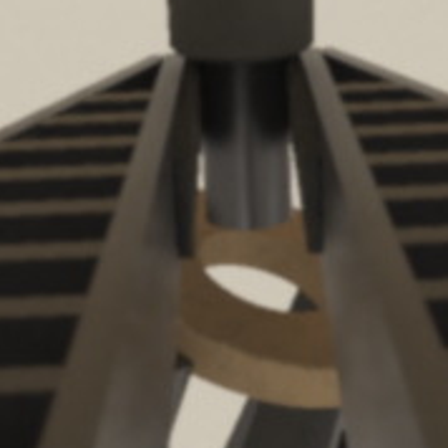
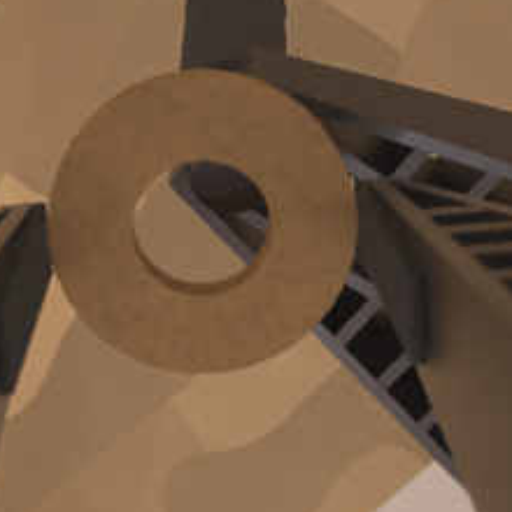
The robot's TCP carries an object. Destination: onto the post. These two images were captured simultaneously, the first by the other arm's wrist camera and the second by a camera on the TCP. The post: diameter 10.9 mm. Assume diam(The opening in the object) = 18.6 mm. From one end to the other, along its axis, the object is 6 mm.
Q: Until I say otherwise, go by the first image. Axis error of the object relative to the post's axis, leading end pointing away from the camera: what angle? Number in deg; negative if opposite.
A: -8
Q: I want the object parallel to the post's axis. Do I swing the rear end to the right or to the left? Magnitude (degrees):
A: right, 19°
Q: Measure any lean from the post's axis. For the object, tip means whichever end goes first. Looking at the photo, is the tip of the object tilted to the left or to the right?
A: To the right.
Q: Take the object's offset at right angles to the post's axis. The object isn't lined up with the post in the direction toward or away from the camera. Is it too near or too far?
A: Too far
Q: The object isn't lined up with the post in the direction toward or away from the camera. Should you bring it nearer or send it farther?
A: Nearer
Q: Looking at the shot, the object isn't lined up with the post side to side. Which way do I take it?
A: Left
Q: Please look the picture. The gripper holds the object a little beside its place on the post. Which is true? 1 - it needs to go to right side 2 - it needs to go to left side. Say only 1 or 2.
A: 2
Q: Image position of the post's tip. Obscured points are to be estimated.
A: (249, 215)
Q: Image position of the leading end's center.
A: (269, 269)
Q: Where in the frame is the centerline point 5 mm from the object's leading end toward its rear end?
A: (257, 302)
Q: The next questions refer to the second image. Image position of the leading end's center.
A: (201, 218)
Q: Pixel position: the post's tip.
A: (229, 182)
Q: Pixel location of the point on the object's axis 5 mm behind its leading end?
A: (202, 228)
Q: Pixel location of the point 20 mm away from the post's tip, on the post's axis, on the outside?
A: (226, 268)
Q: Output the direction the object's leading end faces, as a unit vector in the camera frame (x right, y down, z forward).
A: [-0.01, -0.27, 0.96]
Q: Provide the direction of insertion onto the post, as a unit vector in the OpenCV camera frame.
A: [0.04, -0.58, 0.81]
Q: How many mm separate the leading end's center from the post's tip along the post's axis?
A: 8.4 mm
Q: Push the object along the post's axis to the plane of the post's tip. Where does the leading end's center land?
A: (203, 184)
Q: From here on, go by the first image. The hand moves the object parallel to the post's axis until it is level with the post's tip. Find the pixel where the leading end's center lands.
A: (266, 206)
